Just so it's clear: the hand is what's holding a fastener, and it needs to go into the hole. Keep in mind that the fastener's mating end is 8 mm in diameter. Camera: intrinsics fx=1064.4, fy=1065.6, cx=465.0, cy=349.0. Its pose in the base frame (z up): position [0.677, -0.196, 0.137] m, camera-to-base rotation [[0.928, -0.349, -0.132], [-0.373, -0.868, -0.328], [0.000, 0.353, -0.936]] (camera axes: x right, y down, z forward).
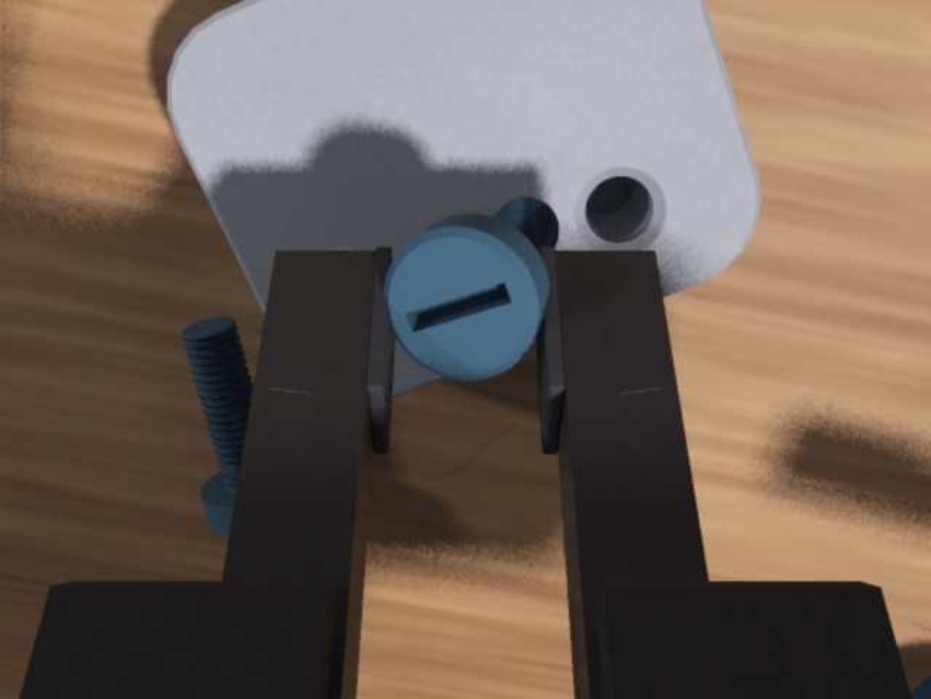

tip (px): (528, 228)
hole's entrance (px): (620, 212)
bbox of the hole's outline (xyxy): [586, 178, 655, 245]
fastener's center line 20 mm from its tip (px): (485, 275)
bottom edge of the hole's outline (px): (619, 245)
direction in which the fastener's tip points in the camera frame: [0.27, -0.35, 0.90]
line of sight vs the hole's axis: 16°
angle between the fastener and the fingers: 32°
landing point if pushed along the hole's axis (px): (525, 215)
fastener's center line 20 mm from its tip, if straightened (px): (539, 276)
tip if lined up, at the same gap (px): (627, 224)
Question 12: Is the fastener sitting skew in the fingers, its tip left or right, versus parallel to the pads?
right
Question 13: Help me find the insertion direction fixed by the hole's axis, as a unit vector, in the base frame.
[0.00, 0.00, -1.00]
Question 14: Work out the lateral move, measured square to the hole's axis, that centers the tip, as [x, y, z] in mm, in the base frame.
[11.1, -4.0, 0.0]
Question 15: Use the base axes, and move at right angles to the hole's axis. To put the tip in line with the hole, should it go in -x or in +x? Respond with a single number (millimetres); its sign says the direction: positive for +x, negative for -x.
11.1
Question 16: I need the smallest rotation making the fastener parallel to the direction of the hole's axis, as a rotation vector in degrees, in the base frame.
[5, 15, 0]
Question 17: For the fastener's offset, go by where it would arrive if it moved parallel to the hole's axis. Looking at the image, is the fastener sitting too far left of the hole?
Yes
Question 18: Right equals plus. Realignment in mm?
11.8 mm
